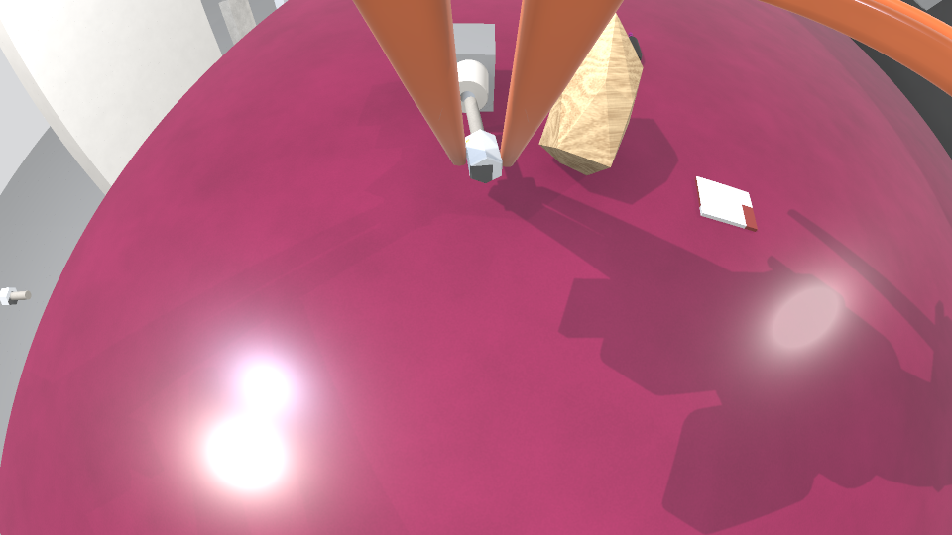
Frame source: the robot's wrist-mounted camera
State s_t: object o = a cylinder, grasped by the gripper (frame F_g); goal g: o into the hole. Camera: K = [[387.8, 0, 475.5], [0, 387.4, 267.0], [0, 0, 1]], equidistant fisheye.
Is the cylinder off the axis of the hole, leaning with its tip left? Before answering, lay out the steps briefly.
Tip at (470, 102)
30 mm back along its center line: (479, 142)
If it were straight, that would be at (467, 145)
The difference has a component of 11.8 px right
At about 2.62 px/mm, that's 11.8 / 2.62 = 4.5 mm
Its rear end leans asin(4.5 / 30) = 9° that way, so its tip points left
=> yes

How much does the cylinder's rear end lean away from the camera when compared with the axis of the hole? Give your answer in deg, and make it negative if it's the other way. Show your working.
If it were straight, the cylinder would be seen about 35° from end-on
It's seen about 32° from end-on
Its rear end leans 35 - 32 = 3° towards the camera, so its tip points away from the camera
=> -3

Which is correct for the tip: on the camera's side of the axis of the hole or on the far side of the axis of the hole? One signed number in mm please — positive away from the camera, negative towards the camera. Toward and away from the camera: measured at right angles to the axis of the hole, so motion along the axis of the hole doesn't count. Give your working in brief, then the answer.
Tip at (470, 102), hole at (467, 97)
Gap along the axis ≈ 2.4 mm
Pushed straight in, it lands at (470, 99)
Its miss has a component of 1.4 px away from the camera
Scale that way ≈ 1.82 px/mm
Offset = 1.4 / 1.82 = 0.8 mm
=> 0.8

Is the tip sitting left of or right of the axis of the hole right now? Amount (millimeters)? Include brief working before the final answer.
Tip at (470, 102), hole at (467, 97)
Gap along the axis ≈ 2.4 mm
Pushed straight in, it lands at (470, 99)
Its miss has a component of 3.4 px right
Scale that way ≈ 2.27 px/mm
Offset = 3.4 / 2.27 = 1.5 mm
=> right, 1.5 mm
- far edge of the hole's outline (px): (467, 103)
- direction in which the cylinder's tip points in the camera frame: [-0.13, -0.82, 0.55]
